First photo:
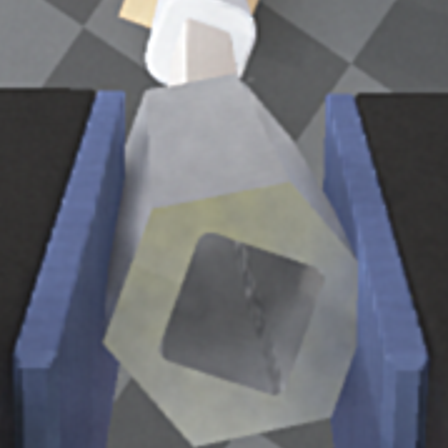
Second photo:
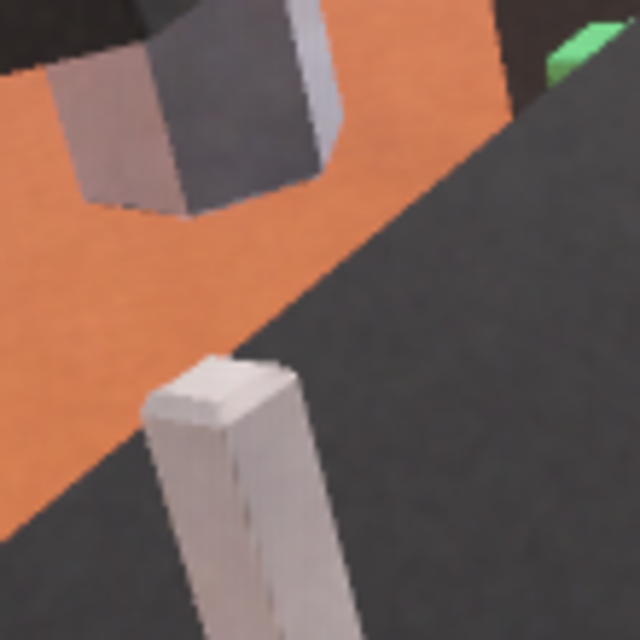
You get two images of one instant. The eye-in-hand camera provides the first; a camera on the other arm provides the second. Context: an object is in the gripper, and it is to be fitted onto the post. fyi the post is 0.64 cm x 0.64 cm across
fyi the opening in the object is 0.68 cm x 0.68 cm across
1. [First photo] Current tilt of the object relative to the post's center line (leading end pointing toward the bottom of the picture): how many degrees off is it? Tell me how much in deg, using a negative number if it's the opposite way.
2

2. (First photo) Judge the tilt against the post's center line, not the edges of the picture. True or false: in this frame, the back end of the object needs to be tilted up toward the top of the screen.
False

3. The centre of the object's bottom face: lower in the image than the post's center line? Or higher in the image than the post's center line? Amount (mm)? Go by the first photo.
3.3 mm higher
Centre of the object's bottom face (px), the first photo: (204,158)
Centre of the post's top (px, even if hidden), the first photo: (203,159)
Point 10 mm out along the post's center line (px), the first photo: (204,193)
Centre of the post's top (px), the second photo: (214,378)
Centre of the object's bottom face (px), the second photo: (217,163)
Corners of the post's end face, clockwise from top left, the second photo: (145,393), (210,352), (282,362), (217,405)
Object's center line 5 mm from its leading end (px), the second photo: (193,66)
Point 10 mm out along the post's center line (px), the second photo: (165,199)
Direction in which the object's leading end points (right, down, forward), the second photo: [0.14, 0.80, 0.59]
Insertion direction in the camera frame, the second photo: [0.16, 0.83, 0.54]
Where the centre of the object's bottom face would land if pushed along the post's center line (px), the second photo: (271,374)
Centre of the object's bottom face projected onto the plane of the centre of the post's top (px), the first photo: (203,122)
